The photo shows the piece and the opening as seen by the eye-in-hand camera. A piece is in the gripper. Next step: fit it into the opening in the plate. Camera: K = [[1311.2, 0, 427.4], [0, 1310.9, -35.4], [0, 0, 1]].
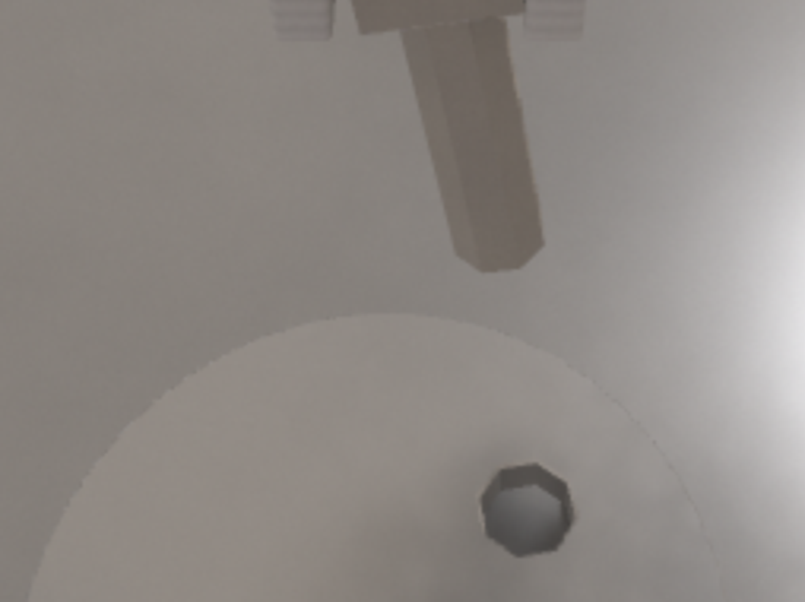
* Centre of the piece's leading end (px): x=499, y=237
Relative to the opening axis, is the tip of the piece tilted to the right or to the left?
Right
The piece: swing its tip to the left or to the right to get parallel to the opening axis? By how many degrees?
Left, 7 degrees
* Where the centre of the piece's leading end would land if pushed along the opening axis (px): x=502, y=378
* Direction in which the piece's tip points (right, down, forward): [0.17, 0.78, 0.60]
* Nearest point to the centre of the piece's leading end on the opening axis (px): x=527, y=370
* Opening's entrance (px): x=527, y=506
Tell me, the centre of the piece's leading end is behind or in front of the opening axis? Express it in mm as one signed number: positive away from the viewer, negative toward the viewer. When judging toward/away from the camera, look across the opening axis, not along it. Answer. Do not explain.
21
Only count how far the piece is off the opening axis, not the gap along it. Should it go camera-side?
Yes.
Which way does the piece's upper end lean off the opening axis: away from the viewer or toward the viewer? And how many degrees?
Away, 4 degrees
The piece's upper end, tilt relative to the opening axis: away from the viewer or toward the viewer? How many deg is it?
Away, 4 degrees
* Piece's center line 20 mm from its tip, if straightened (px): x=497, y=144
